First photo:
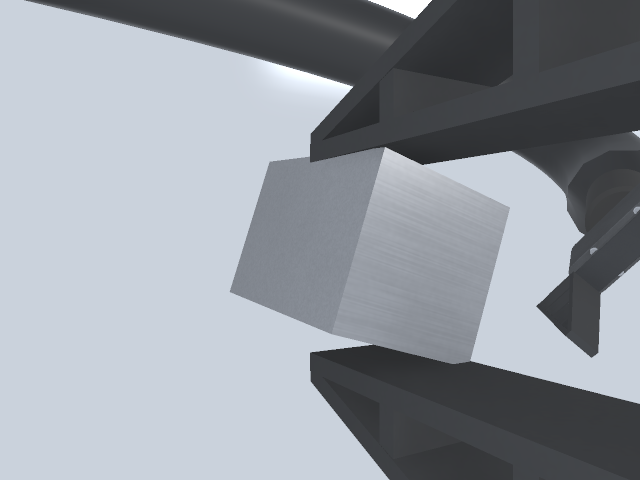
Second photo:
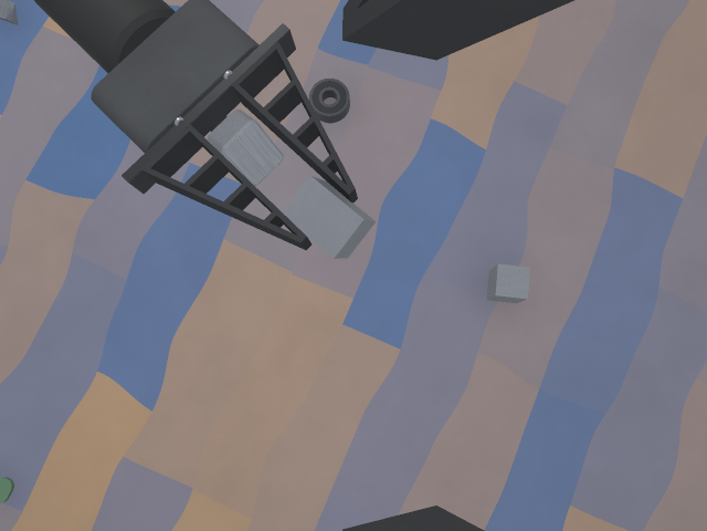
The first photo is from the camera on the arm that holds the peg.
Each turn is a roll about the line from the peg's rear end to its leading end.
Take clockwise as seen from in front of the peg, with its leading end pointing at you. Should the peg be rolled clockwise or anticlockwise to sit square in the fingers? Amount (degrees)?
Clockwise, 17 degrees
